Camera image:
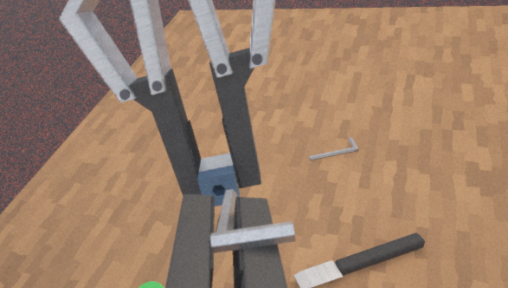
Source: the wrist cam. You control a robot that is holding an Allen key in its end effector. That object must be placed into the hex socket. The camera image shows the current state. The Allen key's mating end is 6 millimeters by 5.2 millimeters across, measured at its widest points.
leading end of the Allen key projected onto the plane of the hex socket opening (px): (230, 184)
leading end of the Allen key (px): (230, 195)
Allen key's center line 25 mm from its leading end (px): (227, 210)
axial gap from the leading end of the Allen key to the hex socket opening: 10 mm

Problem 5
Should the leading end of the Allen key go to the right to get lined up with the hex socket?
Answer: no

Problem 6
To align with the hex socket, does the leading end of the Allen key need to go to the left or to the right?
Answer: left

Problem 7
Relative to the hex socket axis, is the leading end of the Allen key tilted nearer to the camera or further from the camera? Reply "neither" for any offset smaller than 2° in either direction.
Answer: further

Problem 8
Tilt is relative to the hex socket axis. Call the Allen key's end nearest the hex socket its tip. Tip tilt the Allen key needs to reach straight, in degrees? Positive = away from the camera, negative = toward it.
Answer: -16°
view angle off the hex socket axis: 29°
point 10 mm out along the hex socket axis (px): (218, 202)

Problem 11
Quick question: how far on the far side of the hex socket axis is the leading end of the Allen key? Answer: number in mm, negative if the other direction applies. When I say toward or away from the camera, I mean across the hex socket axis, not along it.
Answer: -4
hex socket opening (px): (218, 191)
